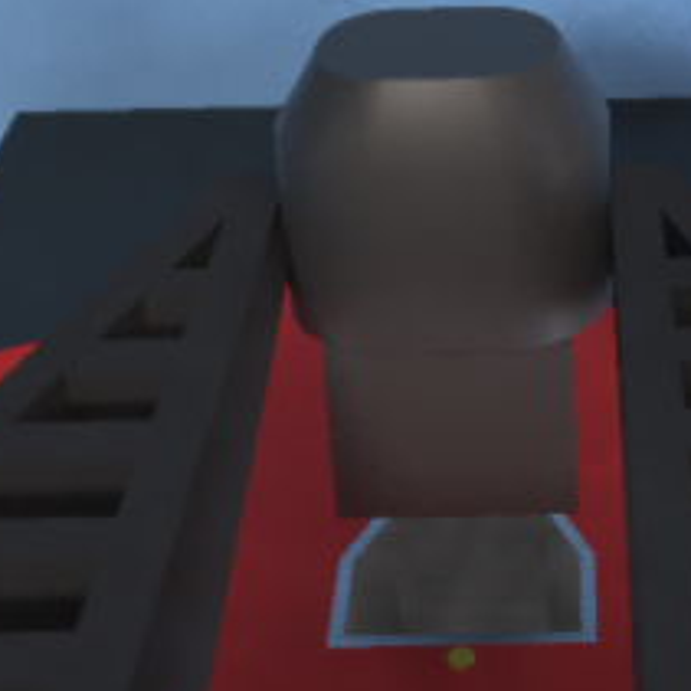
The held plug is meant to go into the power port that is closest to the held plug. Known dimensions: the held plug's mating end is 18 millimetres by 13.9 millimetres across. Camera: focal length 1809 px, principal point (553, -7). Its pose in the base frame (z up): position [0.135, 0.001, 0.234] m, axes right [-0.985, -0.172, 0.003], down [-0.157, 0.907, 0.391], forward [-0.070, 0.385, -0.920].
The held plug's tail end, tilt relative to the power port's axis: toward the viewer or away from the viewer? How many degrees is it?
0°
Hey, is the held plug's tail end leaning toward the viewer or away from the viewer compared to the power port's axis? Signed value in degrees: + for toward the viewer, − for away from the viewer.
0
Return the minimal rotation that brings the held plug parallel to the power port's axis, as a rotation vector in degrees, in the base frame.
[0, 0, 0]
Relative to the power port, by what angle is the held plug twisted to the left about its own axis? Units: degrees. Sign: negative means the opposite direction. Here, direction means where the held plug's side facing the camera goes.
0
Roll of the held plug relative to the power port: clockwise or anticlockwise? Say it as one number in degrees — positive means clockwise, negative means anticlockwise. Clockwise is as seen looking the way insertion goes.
0
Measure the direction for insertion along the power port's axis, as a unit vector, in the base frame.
[-0.19, 0.98, 0.00]
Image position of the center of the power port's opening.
(466, 570)
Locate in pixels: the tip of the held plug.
(461, 460)
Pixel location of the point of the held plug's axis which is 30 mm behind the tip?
(442, 117)
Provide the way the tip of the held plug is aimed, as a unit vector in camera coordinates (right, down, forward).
[0.03, 0.92, 0.39]
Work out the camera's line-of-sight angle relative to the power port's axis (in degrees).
49°
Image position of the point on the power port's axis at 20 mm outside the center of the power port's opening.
(455, 361)
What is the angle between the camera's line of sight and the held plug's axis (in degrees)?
53°
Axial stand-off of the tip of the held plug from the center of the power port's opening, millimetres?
10.7 mm
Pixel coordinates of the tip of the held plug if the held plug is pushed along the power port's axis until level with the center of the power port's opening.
(467, 569)
